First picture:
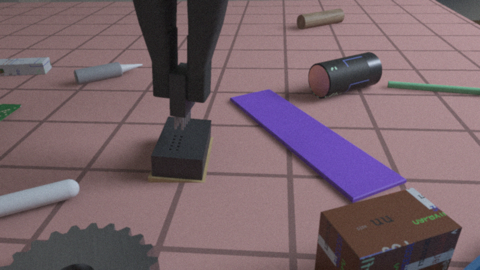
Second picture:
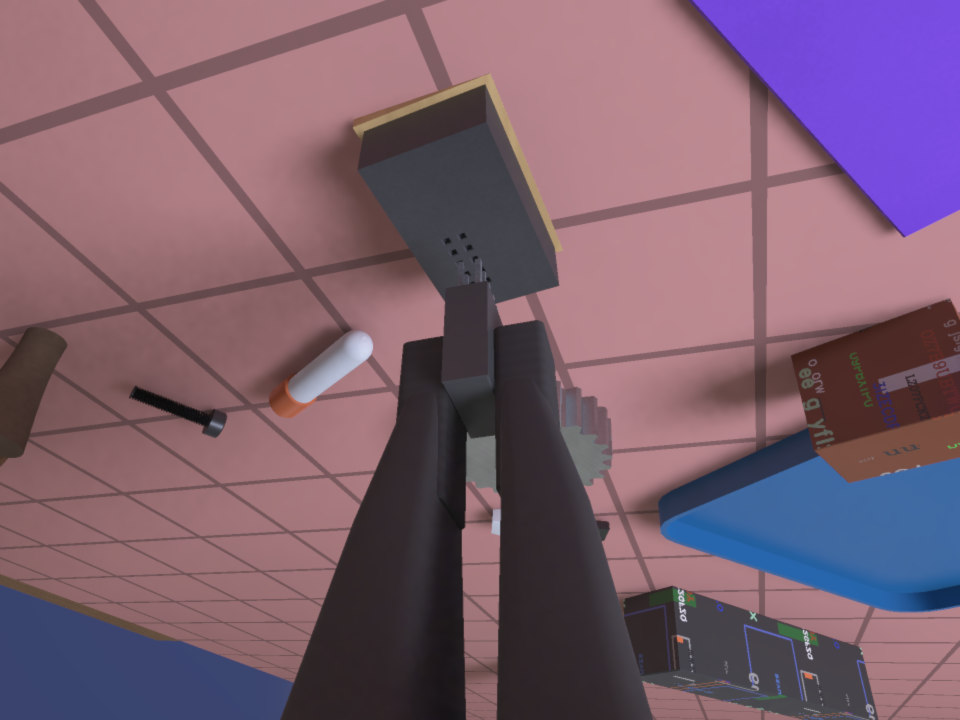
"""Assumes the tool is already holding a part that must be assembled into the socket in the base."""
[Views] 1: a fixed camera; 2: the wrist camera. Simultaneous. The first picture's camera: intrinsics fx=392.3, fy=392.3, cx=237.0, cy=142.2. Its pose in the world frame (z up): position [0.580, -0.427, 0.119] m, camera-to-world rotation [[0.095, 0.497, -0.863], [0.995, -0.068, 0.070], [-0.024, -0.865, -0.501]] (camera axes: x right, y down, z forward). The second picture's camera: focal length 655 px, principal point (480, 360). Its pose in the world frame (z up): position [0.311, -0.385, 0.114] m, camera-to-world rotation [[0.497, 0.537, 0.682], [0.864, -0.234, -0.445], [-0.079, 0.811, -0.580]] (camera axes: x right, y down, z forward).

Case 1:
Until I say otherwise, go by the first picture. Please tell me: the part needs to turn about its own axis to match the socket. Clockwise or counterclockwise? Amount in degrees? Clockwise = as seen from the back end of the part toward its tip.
counterclockwise, 8°
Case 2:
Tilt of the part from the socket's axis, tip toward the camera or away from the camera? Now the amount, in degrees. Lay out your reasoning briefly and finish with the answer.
If it were straight, the part would be seen about 62° from end-on
It's seen about 63° from end-on
Its back end leans 63 - 62 = 1° away from the camera, so its tip points toward the camera
=> toward, 1°
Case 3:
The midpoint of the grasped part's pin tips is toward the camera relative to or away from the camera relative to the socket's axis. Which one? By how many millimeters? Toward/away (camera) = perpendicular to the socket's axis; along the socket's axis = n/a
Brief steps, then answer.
The first picture: tip at (182, 123), socket at (175, 142)
The second picture: tip at (478, 286), socket at (467, 261)
Let g be the gap along the axis, d the offset away from the first picture's camera, and s the offset to the right in the first picture
s ≈ 3.8 mm
In the first picture it looks 10.1 mm out along the axis: 0.86 g + 0.51 d - 0.01 s = 10.1
In the second picture it looks 5.0 mm out along the axis: 0.69 g - 0.61 d - 0.39 s = 5.0
Solving: g = 10.8 mm, d = 1.6 mm
=> away, 1.6 mm
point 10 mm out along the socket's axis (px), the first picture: (175, 126)
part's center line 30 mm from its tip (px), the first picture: (182, 68)
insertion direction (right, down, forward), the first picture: [-0.07, 0.86, 0.50]
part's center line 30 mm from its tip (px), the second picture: (478, 409)
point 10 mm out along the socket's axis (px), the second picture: (467, 295)
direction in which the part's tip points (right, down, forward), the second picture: [0.00, -0.79, 0.62]
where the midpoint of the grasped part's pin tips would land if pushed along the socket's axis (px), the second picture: (478, 250)
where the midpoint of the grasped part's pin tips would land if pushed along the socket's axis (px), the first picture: (182, 141)
